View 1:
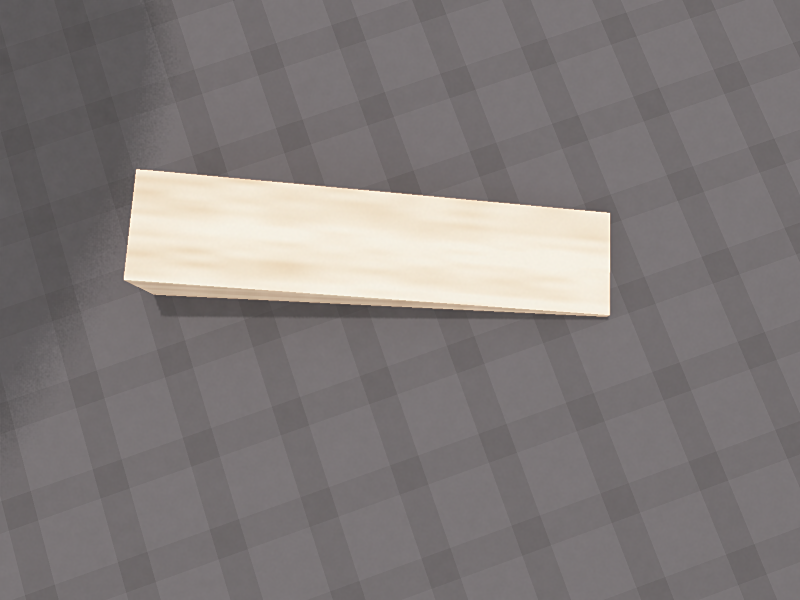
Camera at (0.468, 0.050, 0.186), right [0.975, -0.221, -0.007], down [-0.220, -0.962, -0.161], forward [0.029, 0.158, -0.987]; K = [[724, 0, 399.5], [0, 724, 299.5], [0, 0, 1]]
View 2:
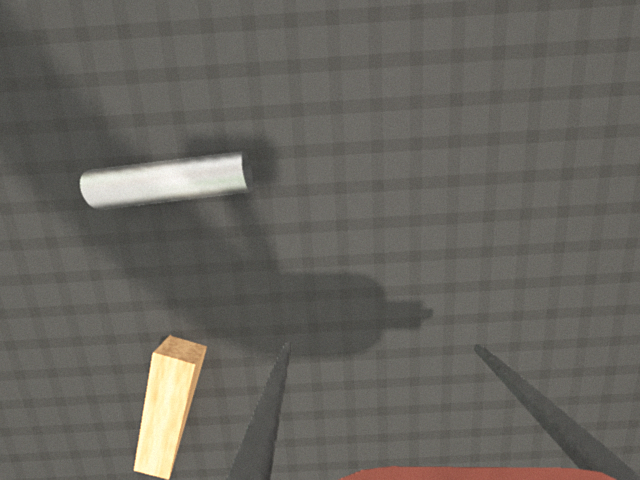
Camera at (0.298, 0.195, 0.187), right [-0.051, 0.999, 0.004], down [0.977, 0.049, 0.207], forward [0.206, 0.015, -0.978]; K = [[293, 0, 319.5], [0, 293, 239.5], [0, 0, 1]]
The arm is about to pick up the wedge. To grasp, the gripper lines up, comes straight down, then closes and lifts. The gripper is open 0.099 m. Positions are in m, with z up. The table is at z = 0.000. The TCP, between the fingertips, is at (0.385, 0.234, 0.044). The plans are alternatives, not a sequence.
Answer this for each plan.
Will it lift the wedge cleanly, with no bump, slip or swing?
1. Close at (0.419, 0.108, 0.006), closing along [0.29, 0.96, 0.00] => Yes
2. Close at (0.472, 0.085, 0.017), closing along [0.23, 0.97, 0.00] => No
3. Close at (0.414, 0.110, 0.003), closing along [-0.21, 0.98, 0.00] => No
